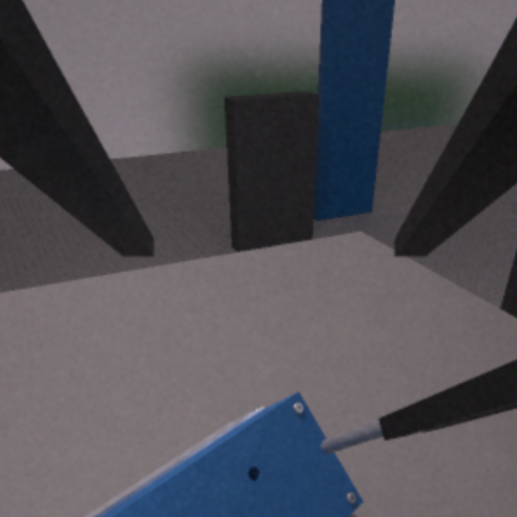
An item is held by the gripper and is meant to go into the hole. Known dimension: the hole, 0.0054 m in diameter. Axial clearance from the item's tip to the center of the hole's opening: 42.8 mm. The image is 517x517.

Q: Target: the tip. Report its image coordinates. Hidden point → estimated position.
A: (326, 446)
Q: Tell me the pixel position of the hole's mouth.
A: (254, 474)
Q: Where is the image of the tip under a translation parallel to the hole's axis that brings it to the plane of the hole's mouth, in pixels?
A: (254, 471)
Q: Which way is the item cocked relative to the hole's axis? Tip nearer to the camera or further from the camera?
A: further
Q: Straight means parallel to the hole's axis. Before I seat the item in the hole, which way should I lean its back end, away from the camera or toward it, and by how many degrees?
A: Away from the camera, by 10 degrees.
